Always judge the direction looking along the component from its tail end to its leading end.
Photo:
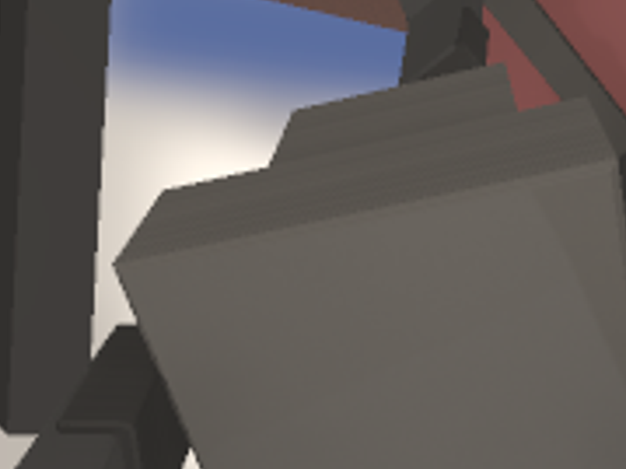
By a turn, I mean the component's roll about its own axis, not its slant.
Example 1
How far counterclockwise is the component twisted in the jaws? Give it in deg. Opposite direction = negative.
14
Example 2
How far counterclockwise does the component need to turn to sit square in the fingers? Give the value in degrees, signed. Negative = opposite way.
-14
